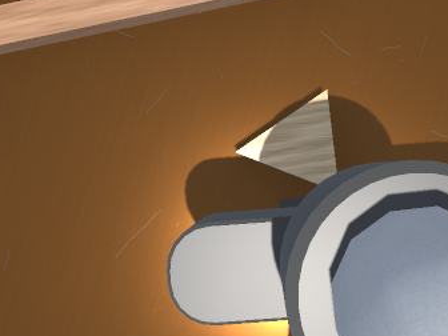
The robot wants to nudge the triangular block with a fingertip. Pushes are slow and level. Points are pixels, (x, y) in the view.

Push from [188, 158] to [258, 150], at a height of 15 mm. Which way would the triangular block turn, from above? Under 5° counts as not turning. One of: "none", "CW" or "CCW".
none
